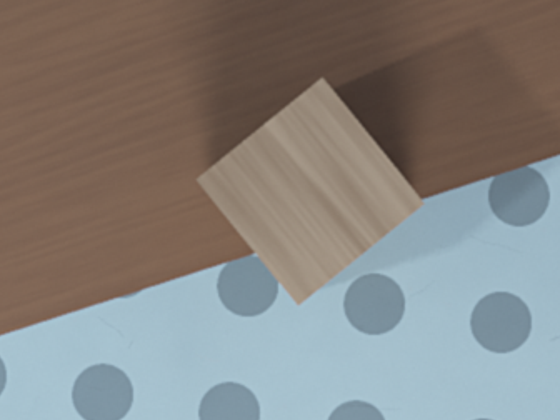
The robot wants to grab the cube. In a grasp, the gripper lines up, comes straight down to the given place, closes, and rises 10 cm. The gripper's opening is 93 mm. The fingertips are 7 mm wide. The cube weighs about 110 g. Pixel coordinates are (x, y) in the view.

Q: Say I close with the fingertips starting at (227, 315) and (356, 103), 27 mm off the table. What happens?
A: It's held firmly, and lifts cleanly.
